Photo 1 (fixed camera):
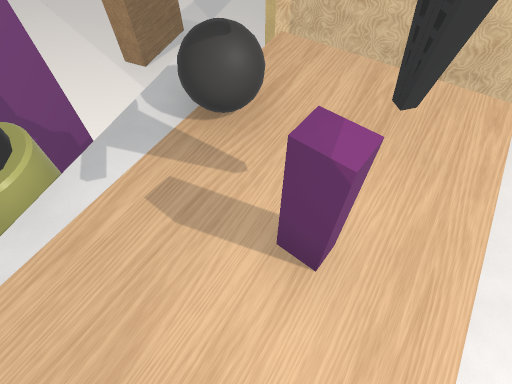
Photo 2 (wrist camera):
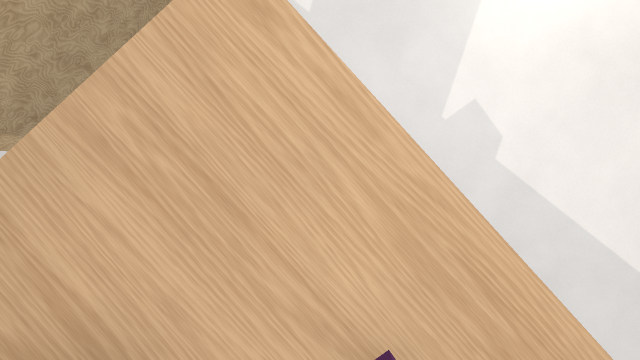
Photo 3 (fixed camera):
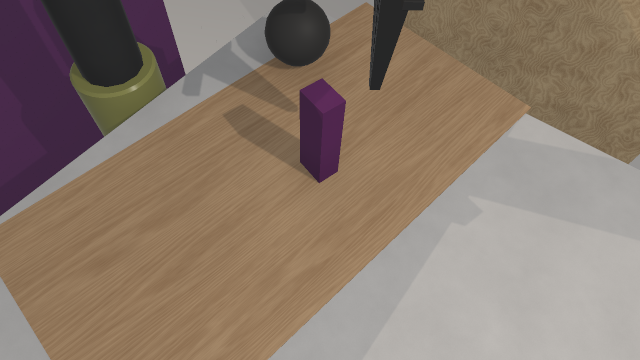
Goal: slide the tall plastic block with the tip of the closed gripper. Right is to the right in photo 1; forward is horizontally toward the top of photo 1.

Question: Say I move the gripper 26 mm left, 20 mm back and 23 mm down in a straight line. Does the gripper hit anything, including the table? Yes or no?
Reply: Yes
